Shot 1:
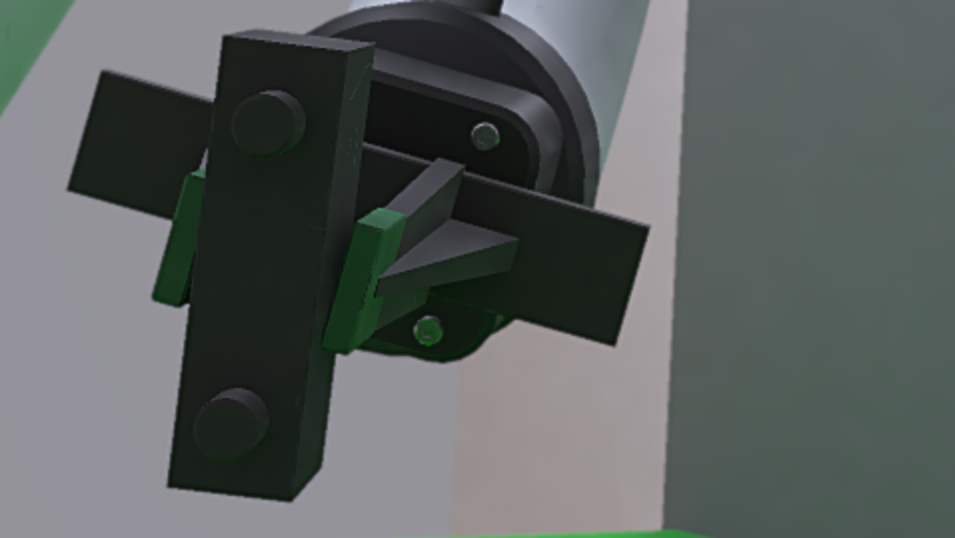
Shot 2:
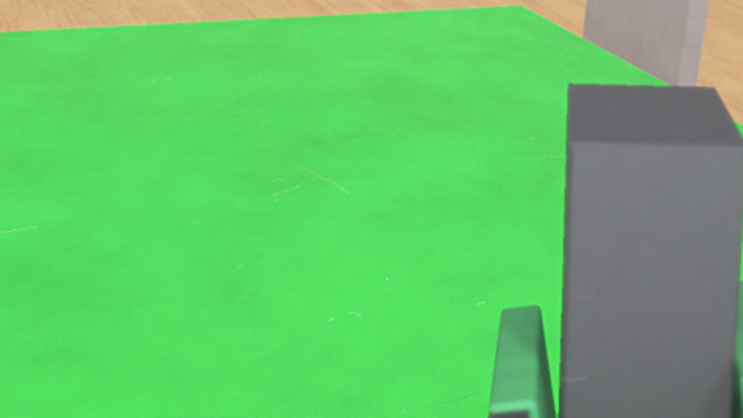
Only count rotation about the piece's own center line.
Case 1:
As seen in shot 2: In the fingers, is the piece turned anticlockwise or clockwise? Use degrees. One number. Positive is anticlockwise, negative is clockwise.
-9
